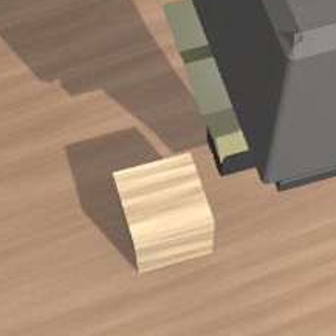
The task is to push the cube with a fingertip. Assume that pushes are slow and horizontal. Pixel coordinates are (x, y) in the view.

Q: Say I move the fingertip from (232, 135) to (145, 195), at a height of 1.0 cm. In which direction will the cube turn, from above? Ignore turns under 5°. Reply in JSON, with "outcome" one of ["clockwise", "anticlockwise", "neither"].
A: {"outcome": "anticlockwise"}
